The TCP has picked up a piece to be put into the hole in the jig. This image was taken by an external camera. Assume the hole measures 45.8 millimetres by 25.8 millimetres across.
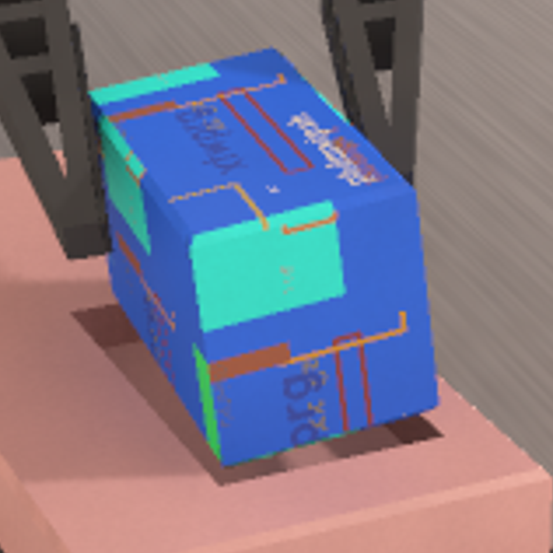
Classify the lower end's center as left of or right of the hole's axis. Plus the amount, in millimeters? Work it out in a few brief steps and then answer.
Lower end at (267, 352), hole at (247, 371)
Gap along the axis ≈ 1.8 mm
Pushed straight in, it lands at (267, 366)
Its miss has a component of 20.2 px right
Scale that way ≈ 8.95 px/mm
Offset = 20.2 / 8.95 = 2.3 mm
Final answer: right, 2.3 mm
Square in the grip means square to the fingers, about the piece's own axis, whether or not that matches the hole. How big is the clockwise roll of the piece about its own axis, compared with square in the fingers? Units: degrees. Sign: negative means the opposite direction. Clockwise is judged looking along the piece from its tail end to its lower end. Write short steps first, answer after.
Across its lower end, its midline runs from (172, 377) to (360, 327)
Square in the fingers, that would run from (168, 368) to (365, 335)
So it's rolled about 12° counterclockwise
Final answer: -12
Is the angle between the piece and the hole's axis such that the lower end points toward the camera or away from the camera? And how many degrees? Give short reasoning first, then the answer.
If it were straight, the piece would be seen about 64° from end-on
It's seen about 61° from end-on
Its tail end leans 64 - 61 = 3° toward the camera, so its lower end points away from the camera
Final answer: away, 3°
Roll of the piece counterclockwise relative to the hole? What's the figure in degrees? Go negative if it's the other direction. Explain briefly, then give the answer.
Across its lower end, its midline runs from (172, 377) to (360, 327)
Matched to the hole, that would run from (175, 381) to (356, 323)
So it's rolled about 5° clockwise
Final answer: -5
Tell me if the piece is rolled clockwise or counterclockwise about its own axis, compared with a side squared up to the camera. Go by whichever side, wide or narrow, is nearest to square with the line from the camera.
counterclockwise
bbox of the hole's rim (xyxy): [69, 274, 444, 486]
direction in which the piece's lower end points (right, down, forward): [0.12, 0.91, 0.41]
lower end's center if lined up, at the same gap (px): (247, 356)
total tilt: 7°
